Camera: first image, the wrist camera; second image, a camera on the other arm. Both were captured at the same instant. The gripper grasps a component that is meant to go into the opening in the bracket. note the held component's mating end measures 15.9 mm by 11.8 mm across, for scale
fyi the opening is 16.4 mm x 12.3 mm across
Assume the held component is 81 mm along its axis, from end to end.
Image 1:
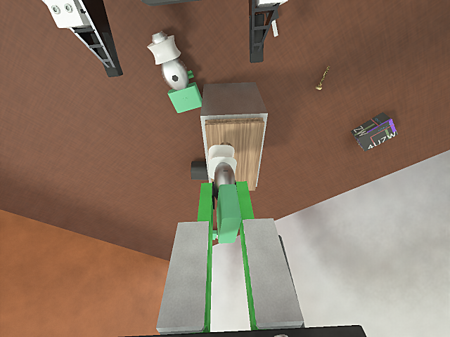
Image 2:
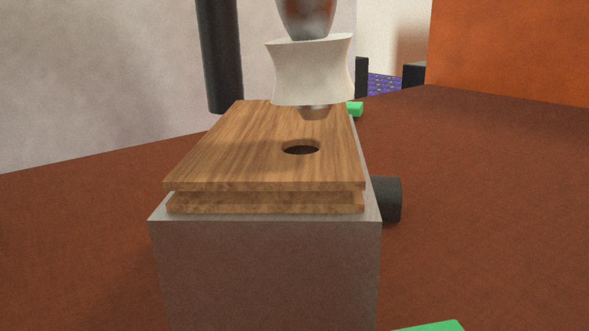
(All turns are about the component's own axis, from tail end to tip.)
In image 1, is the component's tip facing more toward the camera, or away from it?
away
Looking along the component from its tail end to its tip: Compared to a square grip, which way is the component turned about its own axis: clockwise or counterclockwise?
clockwise
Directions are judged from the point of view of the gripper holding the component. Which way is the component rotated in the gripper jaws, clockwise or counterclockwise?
clockwise
